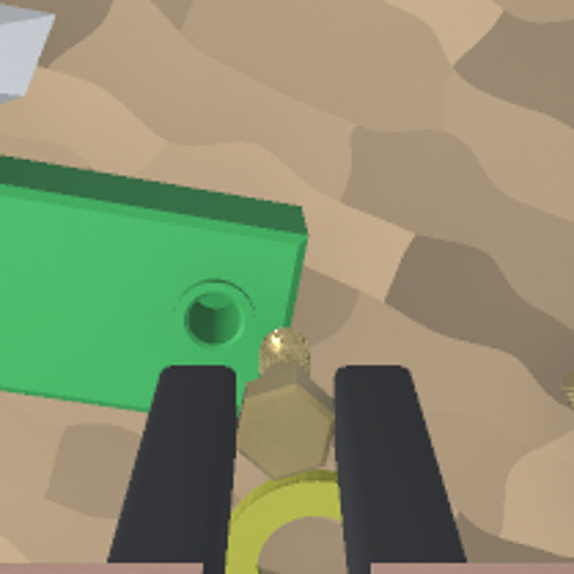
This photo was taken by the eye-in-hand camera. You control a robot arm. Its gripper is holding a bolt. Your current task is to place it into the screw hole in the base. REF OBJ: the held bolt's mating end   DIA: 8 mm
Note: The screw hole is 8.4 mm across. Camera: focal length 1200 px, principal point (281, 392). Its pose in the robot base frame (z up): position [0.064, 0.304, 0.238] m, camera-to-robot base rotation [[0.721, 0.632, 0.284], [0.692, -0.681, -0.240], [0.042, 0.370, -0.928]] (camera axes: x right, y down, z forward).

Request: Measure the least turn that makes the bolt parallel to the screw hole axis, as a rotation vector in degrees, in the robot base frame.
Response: [-1, 3, 0]
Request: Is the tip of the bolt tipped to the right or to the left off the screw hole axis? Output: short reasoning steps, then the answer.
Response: Tip at (284, 350)
30 mm back along its center line: (285, 420)
If it were straight, that would be at (294, 424)
The difference has a component of 9.0 px to the left
At about 7.35 px/mm, that's 9.0 / 7.35 = 1.2 mm
Its rear end leans asin(1.2 / 30) = 2° that way, so its tip points to the right
Final answer: Right
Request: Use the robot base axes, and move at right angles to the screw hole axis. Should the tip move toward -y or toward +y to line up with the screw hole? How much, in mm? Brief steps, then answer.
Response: Move to the right ≈ -10.9 mm, along [0.69, 0.72, 0.00]
Move away from the viewer ≈ -4.9 mm, along [0.72, -0.69, 0.00]
y: -10.9 × 0.72 + -4.9 × -0.69 = -4.5 mm
Final answer: 4.5 mm -y
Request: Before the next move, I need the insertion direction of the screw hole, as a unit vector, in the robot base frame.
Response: [0.00, 0.00, -1.00]
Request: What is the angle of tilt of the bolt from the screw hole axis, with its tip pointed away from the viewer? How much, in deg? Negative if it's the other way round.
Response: 1
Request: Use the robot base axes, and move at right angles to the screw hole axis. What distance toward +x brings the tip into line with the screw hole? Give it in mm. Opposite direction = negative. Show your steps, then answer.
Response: Move to the right ≈ -10.9 mm, along [0.69, 0.72, 0.00]
Move away from the viewer ≈ -4.9 mm, along [0.72, -0.69, 0.00]
x: -10.9 × 0.69 + -4.9 × 0.72 = -11.0 mm
Final answer: -11.0
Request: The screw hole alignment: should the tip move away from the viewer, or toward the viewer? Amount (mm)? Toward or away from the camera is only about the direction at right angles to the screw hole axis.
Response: 4.9 mm toward
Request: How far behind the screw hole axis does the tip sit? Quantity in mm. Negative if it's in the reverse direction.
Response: 4.9
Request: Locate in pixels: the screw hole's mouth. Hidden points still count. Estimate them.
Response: (214, 321)
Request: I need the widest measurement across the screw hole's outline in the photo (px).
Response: 53
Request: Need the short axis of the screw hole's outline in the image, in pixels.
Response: 50
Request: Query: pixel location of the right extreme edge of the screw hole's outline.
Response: (240, 319)
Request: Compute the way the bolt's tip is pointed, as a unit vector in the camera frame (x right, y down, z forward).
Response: [0.00, -0.35, 0.94]
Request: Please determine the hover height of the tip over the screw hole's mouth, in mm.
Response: 1.6
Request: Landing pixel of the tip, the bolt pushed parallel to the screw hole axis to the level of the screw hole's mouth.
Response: (284, 346)
